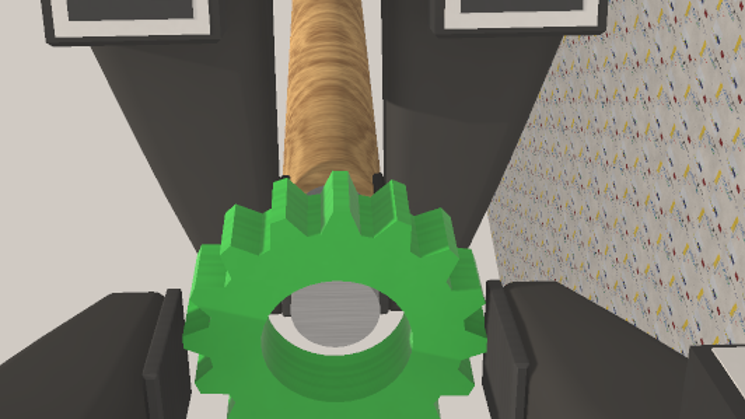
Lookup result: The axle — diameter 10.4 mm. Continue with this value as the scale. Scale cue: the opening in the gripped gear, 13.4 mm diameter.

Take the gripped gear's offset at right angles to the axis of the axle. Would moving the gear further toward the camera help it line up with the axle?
No
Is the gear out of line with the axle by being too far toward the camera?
Yes
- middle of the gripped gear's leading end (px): (335, 299)
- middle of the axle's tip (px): (335, 311)
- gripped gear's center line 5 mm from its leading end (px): (336, 330)
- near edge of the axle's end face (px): (334, 274)
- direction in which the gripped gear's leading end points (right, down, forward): [-0.04, -0.56, 0.83]
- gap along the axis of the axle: 18 mm
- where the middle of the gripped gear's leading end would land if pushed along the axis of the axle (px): (333, 202)
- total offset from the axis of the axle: 14 mm
